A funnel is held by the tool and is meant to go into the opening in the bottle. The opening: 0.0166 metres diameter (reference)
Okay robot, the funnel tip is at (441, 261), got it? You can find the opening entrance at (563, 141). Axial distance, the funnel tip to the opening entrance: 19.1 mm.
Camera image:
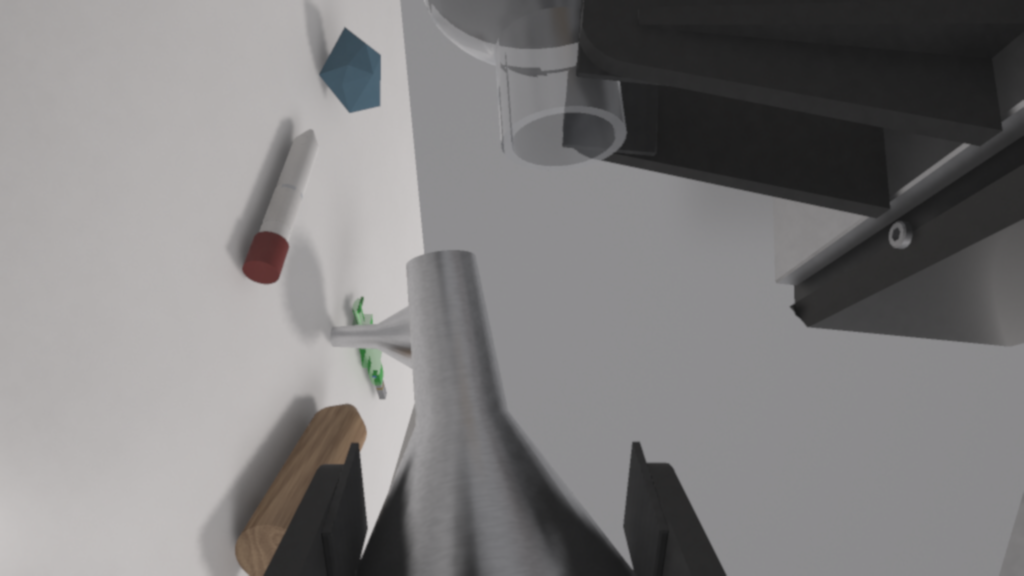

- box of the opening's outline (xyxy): [511, 112, 615, 166]
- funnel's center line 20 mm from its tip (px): (459, 394)
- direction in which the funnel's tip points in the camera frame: [-0.16, -0.96, 0.24]
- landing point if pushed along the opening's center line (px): (437, 148)
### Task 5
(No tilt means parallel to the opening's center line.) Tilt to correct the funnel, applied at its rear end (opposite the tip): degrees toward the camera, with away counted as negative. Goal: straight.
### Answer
3°
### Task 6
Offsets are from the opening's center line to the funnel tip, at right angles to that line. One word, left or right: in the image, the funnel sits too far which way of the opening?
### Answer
left
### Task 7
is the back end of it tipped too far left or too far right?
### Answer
right
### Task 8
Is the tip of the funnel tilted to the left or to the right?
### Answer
The tip is tilted to the left.
